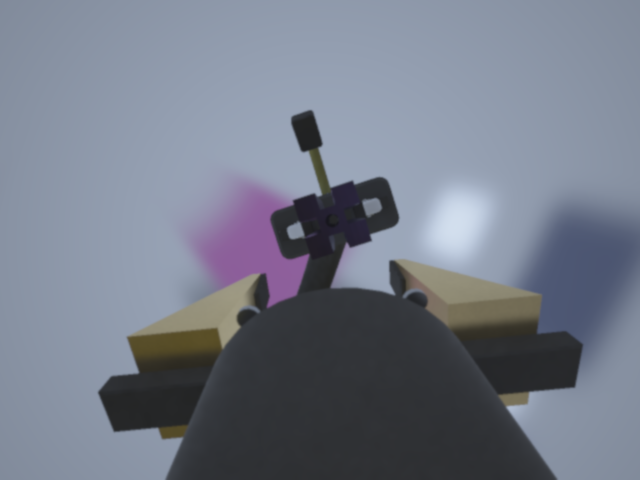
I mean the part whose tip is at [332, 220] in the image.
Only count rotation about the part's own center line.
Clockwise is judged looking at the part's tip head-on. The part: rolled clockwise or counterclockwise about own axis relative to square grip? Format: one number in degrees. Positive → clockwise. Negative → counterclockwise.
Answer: 0

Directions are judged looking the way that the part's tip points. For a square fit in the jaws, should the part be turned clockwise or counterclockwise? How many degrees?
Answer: 0 degrees
